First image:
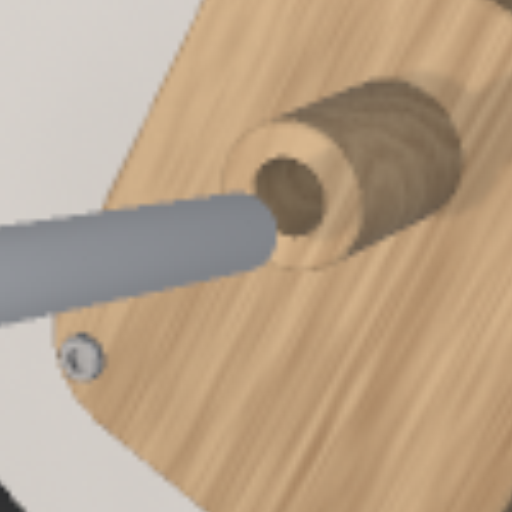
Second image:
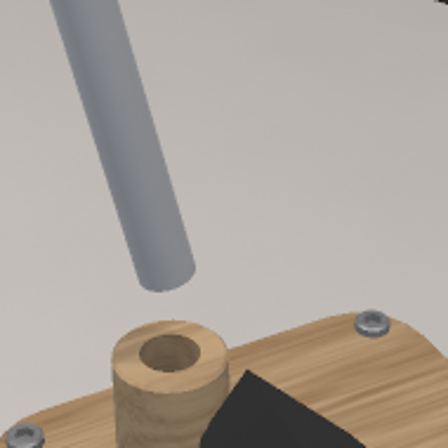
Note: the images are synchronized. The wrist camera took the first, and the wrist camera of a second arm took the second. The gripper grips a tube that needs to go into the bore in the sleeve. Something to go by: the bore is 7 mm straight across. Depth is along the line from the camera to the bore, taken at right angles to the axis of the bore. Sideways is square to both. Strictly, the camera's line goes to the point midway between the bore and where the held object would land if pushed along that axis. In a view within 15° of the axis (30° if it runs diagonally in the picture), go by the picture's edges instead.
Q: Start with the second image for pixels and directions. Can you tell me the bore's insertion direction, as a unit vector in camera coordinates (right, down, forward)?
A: [0.02, 0.87, 0.48]

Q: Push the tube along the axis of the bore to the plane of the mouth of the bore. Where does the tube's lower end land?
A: [169, 347]

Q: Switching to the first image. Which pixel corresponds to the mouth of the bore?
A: [288, 196]

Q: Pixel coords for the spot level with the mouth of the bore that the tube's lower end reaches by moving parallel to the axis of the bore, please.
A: [295, 206]

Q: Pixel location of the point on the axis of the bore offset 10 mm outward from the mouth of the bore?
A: [234, 220]

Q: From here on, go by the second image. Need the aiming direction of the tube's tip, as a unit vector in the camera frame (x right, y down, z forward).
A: [0.23, 0.82, 0.52]

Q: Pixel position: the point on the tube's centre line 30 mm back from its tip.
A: [97, 43]

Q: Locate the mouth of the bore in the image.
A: [170, 353]

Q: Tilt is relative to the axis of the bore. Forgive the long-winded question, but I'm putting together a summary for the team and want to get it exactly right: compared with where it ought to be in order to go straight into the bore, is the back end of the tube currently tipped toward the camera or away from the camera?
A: Toward

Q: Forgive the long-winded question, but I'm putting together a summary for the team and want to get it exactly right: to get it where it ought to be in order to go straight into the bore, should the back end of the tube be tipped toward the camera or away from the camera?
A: Away

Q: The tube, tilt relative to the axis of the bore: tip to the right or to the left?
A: Right

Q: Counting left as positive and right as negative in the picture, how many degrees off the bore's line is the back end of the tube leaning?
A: 12°

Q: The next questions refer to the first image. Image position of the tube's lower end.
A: [239, 231]

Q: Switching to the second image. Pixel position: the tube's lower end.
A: [167, 272]

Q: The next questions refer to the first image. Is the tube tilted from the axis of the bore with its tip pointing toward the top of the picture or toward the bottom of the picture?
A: Down

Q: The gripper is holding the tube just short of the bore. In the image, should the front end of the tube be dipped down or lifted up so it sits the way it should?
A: up
